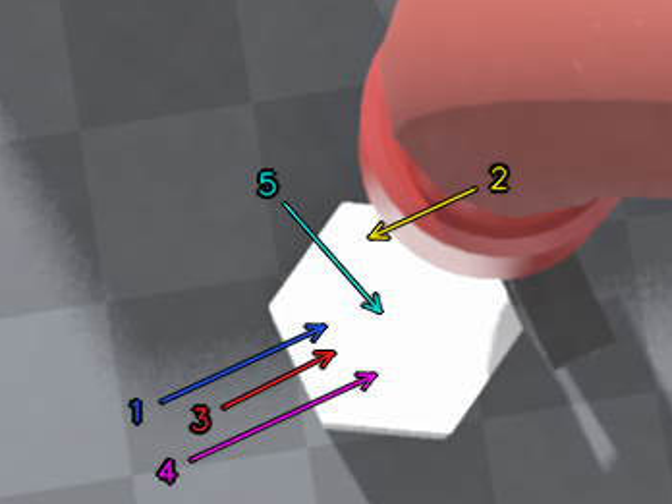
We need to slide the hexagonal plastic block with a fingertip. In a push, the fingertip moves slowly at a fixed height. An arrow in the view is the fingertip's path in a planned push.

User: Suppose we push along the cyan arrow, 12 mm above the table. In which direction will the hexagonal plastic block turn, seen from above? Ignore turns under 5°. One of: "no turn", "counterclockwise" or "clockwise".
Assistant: no turn
